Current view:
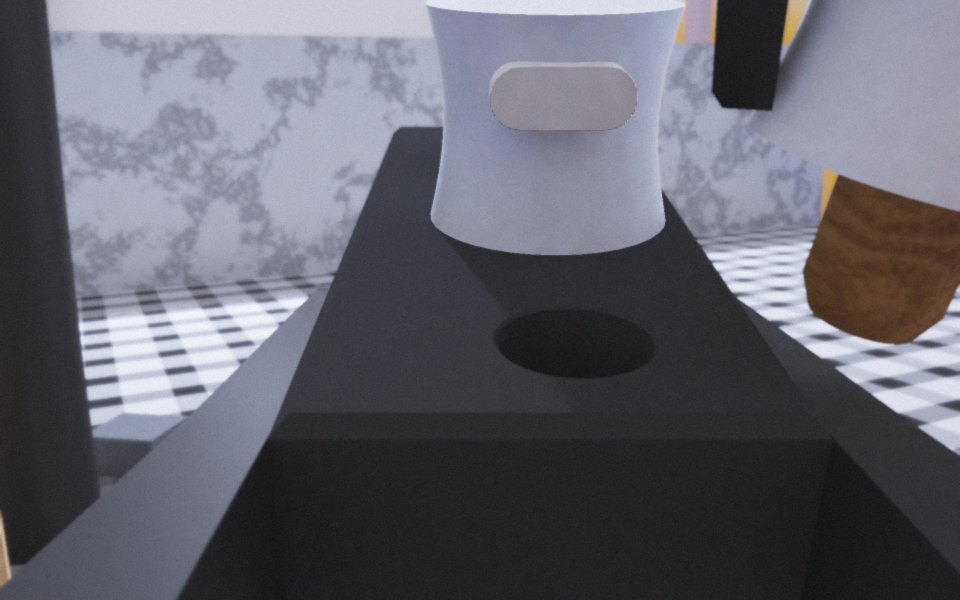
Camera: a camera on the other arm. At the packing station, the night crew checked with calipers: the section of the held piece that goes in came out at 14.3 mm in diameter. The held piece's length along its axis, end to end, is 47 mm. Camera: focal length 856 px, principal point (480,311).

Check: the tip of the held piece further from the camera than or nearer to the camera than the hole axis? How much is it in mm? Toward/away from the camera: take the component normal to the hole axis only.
Further, 11.5 mm

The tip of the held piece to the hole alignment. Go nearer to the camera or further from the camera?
Nearer

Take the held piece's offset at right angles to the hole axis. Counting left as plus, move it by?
28.2 mm

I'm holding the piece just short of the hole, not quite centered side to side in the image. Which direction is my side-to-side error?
Rightward.

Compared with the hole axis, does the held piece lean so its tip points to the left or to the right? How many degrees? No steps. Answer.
Left, 10 degrees

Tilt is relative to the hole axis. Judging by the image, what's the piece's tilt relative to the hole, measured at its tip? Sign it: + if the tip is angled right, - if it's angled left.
-10°

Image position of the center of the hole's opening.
(575,338)

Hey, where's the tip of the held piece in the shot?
(860,318)

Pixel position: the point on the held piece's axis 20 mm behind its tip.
(937,134)

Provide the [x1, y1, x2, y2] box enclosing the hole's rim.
[497, 306, 655, 376]

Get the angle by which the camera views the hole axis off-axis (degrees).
64 degrees

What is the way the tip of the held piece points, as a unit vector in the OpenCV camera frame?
[-0.17, 0.88, 0.45]

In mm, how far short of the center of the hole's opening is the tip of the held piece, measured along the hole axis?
1.1 mm

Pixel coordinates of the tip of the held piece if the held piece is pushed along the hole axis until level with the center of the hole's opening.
(858,327)
